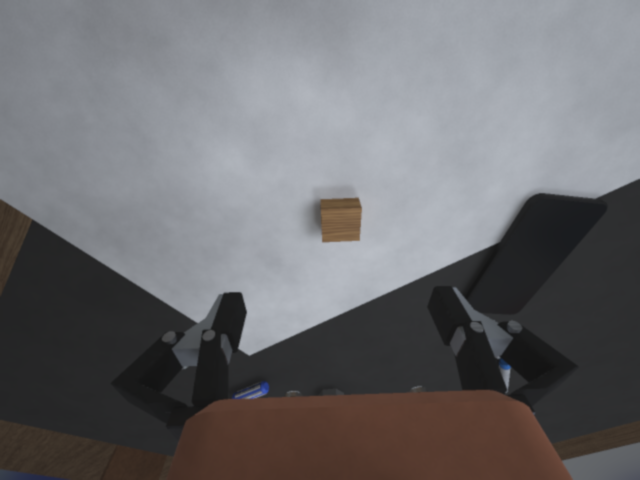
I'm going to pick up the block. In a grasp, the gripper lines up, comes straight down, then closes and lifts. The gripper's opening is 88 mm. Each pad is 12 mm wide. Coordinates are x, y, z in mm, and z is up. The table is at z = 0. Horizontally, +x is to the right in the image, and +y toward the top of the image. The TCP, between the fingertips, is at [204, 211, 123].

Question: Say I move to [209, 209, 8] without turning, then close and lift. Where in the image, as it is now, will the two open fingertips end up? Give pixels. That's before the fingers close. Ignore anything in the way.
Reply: [279, 196] and [385, 194]

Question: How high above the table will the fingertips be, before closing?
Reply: 8 mm

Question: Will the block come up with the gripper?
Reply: No.
